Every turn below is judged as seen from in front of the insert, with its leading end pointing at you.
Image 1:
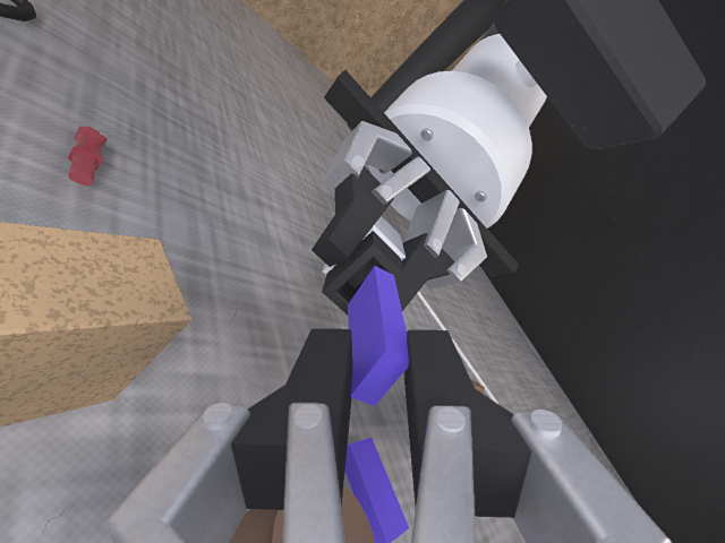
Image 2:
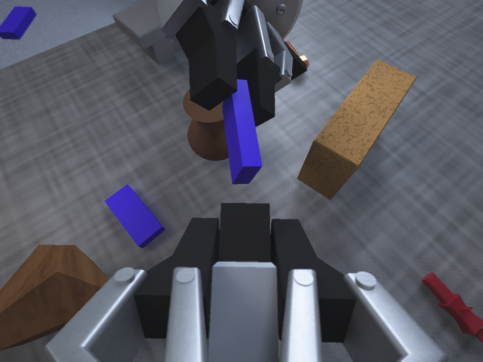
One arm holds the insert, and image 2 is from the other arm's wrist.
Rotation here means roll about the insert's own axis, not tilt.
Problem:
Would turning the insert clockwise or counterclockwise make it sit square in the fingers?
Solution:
clockwise

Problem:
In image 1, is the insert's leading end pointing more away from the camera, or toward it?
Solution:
away

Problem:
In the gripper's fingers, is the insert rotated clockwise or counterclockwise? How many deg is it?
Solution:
31° counterclockwise
